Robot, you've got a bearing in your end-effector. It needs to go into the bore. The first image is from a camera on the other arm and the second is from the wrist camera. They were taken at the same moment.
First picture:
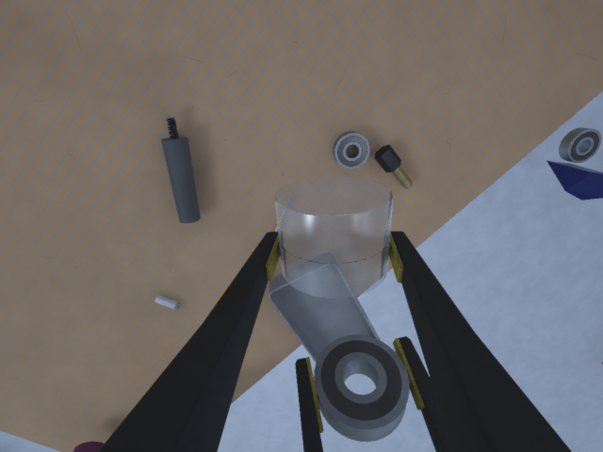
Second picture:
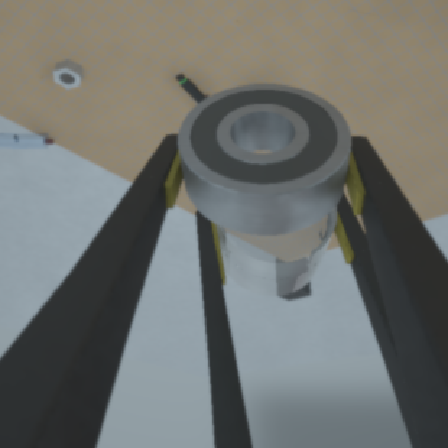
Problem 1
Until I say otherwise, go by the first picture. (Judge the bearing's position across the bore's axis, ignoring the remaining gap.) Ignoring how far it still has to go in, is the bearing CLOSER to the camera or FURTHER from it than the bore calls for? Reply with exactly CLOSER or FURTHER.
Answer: CLOSER

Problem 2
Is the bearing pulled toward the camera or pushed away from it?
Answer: pulled

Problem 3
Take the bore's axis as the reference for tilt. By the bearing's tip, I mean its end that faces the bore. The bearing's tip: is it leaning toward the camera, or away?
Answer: toward

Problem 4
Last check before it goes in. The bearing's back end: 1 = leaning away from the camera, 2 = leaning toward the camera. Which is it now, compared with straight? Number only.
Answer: 1

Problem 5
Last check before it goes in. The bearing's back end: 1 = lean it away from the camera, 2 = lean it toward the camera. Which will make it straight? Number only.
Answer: 2

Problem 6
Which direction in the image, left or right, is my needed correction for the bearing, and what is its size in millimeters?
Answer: Left, 12 mm
